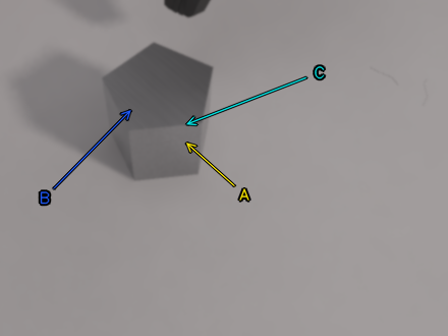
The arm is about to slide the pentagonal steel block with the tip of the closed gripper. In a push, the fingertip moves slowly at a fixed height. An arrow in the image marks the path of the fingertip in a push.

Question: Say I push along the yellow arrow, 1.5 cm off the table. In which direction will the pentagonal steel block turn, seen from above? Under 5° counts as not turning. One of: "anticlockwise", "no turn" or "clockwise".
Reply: no turn
